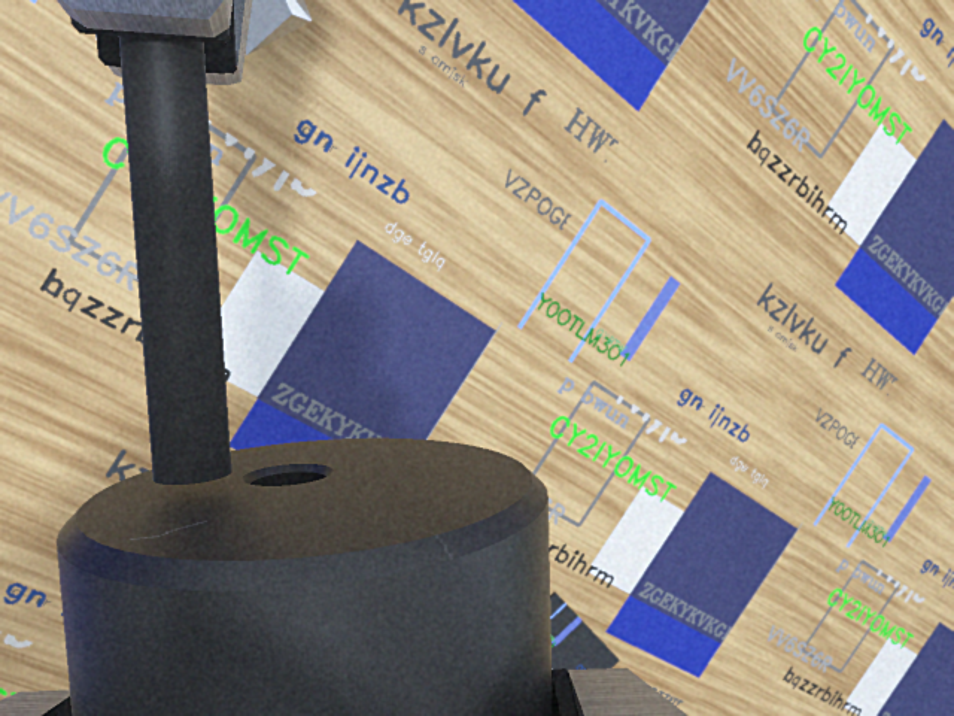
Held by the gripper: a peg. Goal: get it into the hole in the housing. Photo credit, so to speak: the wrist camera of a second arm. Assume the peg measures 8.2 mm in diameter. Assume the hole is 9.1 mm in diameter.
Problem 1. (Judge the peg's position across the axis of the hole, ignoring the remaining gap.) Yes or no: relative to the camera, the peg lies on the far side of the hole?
No

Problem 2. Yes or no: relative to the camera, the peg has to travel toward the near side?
No

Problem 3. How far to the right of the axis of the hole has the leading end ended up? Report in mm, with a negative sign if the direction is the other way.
-10.5

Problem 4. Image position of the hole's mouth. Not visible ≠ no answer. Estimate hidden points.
(288, 474)

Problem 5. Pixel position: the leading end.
(193, 475)

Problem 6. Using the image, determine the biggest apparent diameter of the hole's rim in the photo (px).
77 px

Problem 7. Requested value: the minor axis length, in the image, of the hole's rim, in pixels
17 px

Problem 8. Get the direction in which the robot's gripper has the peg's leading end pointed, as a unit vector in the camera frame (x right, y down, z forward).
[0.03, 0.99, 0.10]

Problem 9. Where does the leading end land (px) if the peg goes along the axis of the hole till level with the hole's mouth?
(194, 492)
